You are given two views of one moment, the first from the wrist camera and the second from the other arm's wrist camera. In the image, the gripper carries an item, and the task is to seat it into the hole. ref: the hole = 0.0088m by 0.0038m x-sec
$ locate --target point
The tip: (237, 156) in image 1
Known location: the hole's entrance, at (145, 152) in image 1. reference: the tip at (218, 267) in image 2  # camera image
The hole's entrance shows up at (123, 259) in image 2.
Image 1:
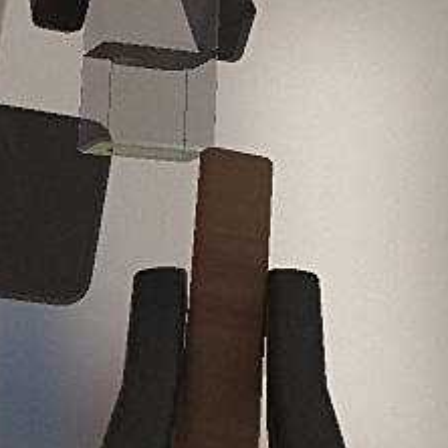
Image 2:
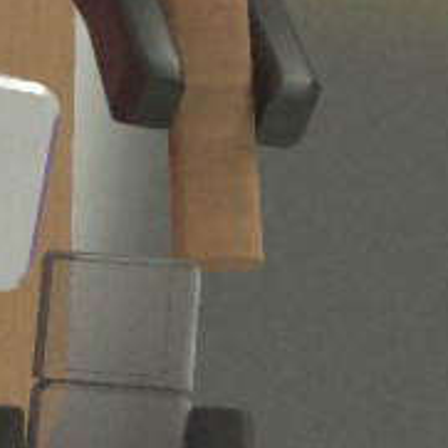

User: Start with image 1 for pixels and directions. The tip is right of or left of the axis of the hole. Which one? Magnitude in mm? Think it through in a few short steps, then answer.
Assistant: Tip at (237, 156), hole at (145, 152)
Gap along the axis ≈ 0.7 mm
Pushed straight in, it lands at (237, 149)
Its miss has a component of 91.2 px right
Scale that way ≈ 9.15 px/mm
Offset = 91.2 / 9.15 = 10.0 mm
Final answer: 10.0 mm right
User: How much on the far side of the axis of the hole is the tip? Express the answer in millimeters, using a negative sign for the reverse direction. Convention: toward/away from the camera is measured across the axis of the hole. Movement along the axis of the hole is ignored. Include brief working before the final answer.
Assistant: Image 1: tip at (237, 156), hole at (145, 152)
Image 2: tip at (218, 267), hole at (123, 259)
Let g be the gap along the axis, d the offset away from image 1's camera, and s the offset to the right in image 1
s ≈ 10.0 mm
In image 1 it looks 0.1 mm out along the axis: 0.98 g + 0.18 d - 0.01 s = 0.1
In image 2 it looks 8.7 mm across the axis (right is positive): 0.27 d + 0.96 s = 8.7
Solving: g = 0.8 mm, d = -3.3 mm
Final answer: -3.3
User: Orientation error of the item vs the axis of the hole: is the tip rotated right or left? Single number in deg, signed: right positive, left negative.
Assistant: 2
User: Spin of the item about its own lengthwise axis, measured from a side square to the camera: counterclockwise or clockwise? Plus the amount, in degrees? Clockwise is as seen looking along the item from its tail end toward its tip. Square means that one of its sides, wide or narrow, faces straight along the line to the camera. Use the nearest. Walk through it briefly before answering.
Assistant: Across its tip, its midline runs from (201, 149) to (272, 163)
Square to the camera, that would run from (199, 154) to (274, 158)
So it's rolled about 18° clockwise
Final answer: 18° clockwise
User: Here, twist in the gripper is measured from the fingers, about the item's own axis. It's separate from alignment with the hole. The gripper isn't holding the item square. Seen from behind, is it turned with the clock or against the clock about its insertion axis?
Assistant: It's turned with the clock.
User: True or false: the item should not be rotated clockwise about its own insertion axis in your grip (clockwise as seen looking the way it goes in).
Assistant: True
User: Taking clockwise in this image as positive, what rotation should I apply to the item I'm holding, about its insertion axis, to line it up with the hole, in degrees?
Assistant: +5°
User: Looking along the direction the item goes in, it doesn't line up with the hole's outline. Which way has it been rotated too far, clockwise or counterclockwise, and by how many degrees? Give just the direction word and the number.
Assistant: counterclockwise 5
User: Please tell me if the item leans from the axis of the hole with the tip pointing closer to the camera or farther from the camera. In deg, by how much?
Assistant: 15° farther
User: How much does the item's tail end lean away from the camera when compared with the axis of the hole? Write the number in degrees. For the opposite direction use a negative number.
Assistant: -15
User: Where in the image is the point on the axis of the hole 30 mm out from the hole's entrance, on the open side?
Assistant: (134, 433)
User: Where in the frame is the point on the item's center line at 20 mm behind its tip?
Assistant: (225, 334)
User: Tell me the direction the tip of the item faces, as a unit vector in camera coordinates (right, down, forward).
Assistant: [0.05, -0.87, 0.49]
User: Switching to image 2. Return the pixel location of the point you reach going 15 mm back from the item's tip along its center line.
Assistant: (210, 117)
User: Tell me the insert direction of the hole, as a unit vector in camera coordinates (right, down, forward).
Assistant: [-0.08, 0.98, -0.16]
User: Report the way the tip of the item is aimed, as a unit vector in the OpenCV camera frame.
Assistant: [0.03, 0.92, -0.39]
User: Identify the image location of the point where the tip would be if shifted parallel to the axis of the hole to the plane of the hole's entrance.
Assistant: (218, 274)
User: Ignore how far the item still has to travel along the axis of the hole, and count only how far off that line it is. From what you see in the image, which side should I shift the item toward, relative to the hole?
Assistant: The left
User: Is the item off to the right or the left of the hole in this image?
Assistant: The right
